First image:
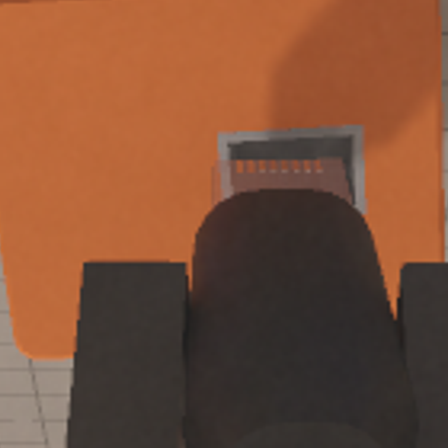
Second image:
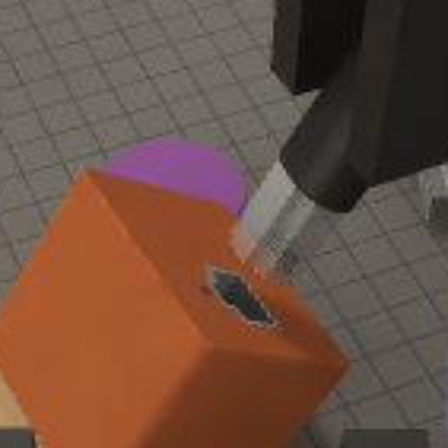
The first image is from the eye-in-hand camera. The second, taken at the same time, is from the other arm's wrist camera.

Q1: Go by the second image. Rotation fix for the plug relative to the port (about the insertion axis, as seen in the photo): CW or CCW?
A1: CCW
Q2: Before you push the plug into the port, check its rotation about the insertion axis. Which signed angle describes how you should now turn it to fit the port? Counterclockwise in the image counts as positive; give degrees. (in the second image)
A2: +4°
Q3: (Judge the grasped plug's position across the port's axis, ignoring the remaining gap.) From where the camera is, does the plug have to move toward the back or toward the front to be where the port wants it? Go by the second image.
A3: front
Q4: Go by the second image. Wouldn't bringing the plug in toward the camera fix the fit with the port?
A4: Yes
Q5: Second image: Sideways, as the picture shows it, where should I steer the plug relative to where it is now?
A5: Further right
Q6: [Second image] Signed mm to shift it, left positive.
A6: -1 mm
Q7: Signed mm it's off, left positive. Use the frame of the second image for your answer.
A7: 1 mm
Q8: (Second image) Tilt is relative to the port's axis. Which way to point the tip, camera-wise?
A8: Toward the camera.
